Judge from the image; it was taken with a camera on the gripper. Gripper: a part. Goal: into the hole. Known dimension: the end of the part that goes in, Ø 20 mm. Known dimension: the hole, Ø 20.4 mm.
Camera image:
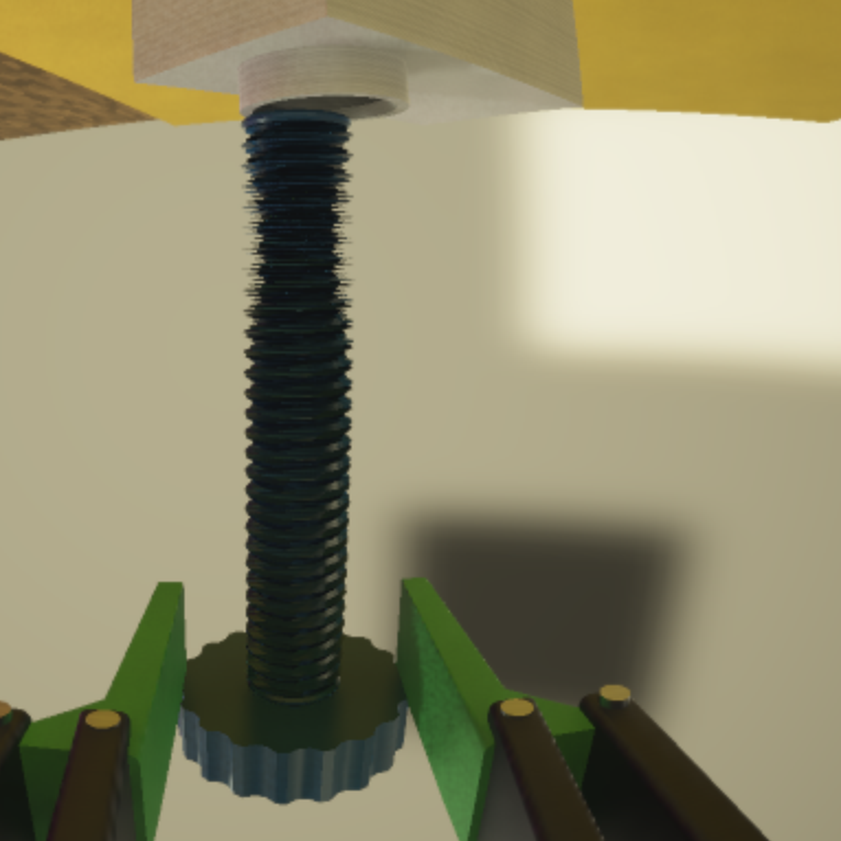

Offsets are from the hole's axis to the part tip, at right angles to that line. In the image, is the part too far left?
Yes
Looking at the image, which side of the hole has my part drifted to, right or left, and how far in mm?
Left, 4.9 mm
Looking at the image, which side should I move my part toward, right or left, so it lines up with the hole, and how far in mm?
Right, 4.9 mm
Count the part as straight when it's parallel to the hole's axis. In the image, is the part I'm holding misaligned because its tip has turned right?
Yes
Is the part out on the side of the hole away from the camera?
Yes
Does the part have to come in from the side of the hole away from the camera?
Yes
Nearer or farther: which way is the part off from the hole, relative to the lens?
Farther
